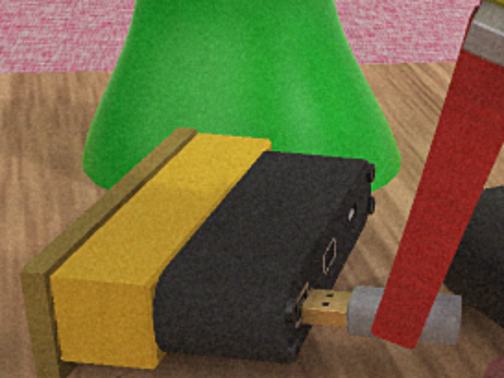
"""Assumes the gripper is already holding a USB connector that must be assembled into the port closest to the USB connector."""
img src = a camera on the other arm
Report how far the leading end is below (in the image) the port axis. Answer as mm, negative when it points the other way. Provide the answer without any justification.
0.1
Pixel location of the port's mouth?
(301, 305)
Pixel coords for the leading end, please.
(306, 305)
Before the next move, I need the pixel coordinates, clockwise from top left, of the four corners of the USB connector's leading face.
(311, 288), (311, 303), (300, 323), (300, 307)
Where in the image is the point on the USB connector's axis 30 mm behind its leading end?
(421, 316)
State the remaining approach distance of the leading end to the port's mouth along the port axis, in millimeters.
1.1 mm
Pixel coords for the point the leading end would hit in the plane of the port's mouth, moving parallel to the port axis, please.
(301, 305)
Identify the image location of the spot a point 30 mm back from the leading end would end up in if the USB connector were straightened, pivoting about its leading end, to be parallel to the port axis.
(421, 316)
